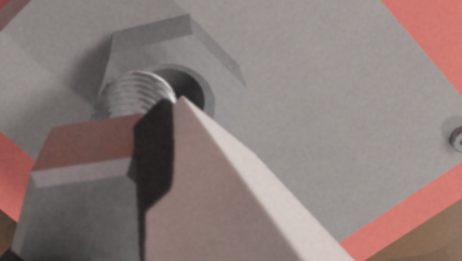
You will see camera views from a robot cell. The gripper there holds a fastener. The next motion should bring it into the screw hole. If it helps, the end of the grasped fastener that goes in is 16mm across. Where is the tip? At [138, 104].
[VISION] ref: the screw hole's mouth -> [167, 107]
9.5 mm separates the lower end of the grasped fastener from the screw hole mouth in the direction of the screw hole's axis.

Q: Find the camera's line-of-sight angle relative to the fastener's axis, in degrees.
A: 28°

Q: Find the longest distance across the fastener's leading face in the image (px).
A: 73 px

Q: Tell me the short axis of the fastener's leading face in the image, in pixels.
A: 64 px

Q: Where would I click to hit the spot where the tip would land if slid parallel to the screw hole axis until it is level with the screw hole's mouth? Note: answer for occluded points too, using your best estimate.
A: [138, 84]

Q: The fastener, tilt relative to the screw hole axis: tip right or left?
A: right

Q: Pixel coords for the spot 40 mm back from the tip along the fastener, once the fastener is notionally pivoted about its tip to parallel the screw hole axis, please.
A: [139, 228]

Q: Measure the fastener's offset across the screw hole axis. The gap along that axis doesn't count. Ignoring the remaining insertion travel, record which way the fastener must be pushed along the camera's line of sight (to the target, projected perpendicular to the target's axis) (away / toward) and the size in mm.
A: Away, 5.8 mm

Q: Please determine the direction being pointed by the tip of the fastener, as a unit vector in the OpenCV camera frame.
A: [0.16, -0.45, 0.88]

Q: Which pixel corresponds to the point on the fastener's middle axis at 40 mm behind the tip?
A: [106, 229]

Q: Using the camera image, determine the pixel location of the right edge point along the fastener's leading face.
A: [175, 104]
